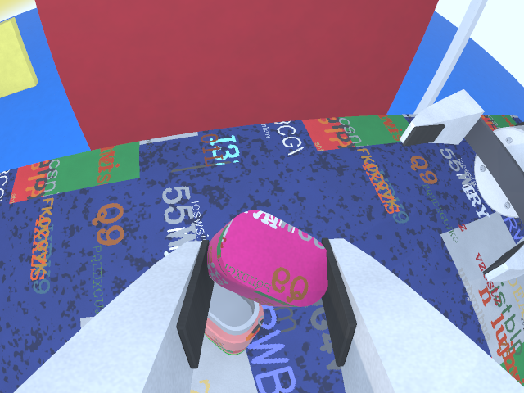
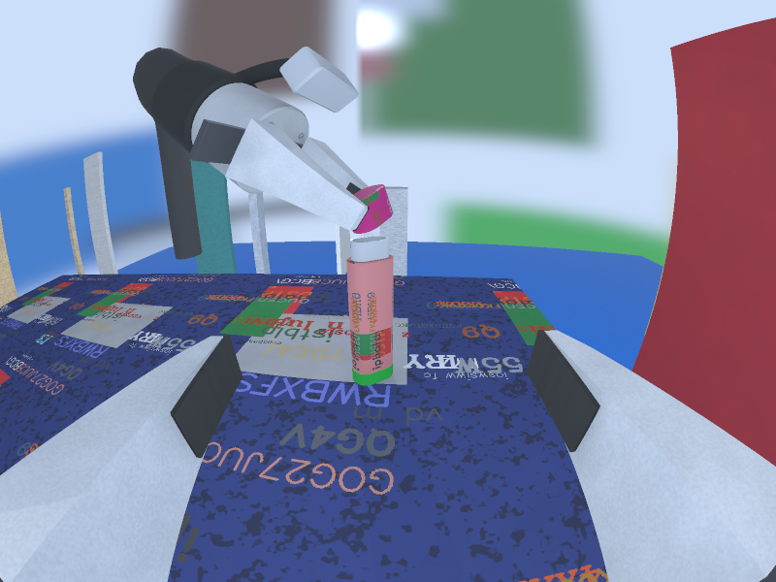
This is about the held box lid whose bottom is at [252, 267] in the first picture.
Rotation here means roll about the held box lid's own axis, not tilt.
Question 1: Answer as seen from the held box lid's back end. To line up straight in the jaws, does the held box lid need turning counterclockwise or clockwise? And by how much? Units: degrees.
counterclockwise, 23°
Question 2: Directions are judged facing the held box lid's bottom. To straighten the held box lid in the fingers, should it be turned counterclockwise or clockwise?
clockwise
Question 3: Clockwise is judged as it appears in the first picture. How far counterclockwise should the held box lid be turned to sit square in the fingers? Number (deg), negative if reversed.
+23
